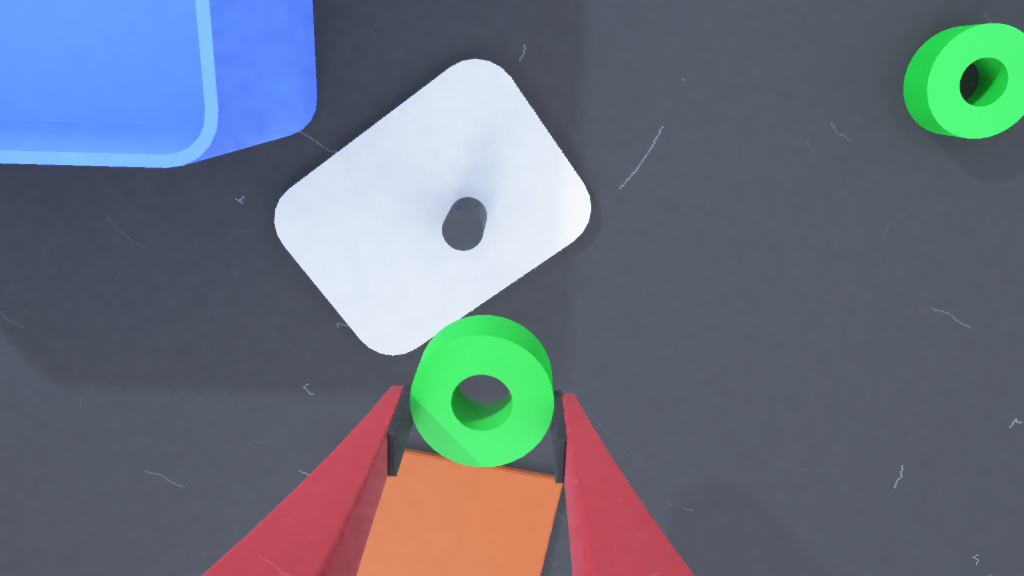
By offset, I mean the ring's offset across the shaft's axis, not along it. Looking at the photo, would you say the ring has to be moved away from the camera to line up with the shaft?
No
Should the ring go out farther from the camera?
No
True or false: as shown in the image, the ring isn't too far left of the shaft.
True
